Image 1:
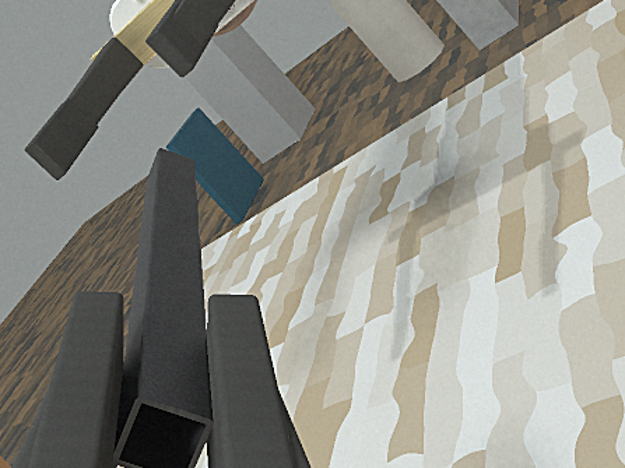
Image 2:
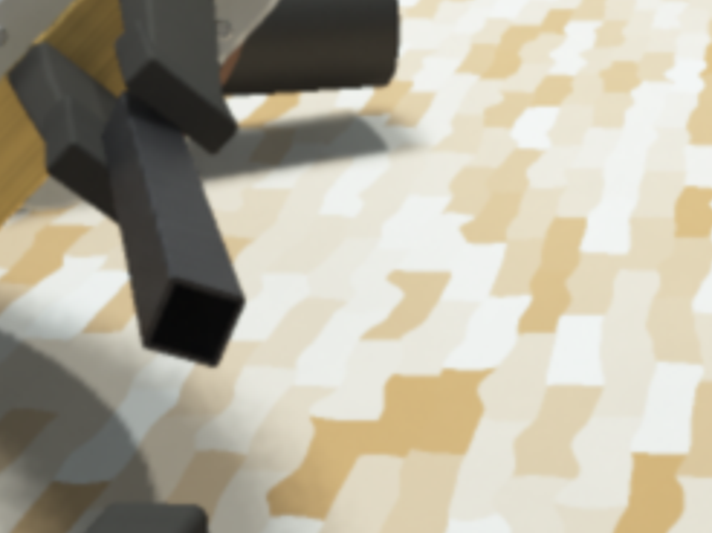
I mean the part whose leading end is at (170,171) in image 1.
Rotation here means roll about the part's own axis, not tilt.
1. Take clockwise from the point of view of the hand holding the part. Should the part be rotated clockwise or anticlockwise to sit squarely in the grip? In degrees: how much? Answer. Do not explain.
anticlockwise, 19°

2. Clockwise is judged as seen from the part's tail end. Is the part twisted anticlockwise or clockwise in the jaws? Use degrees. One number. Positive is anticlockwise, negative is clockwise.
-19
